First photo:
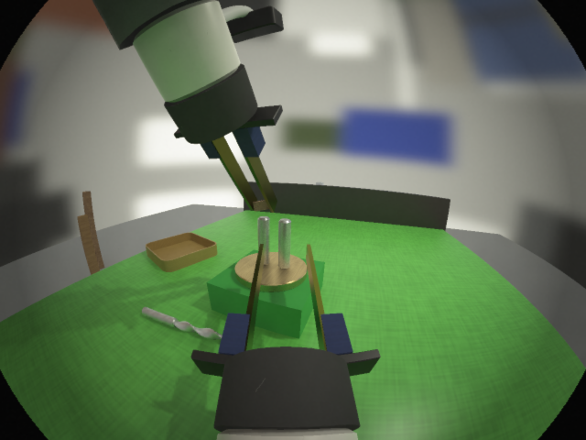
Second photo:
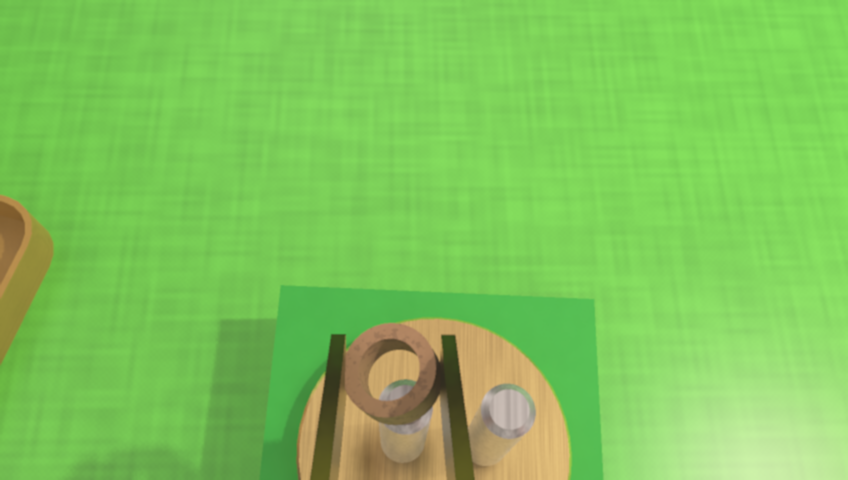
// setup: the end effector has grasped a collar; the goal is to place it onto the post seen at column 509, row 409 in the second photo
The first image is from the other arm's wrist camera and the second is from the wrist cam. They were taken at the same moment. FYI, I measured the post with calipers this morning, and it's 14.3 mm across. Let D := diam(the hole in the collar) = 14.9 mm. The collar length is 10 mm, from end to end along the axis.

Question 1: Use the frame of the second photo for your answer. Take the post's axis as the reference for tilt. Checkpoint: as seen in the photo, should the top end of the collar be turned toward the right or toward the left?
right
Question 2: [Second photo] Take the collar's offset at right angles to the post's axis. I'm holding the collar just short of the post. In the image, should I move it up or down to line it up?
down
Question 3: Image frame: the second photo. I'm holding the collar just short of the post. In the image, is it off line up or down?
up
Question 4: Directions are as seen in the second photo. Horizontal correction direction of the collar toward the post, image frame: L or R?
R
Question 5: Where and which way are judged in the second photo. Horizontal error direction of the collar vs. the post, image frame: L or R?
L
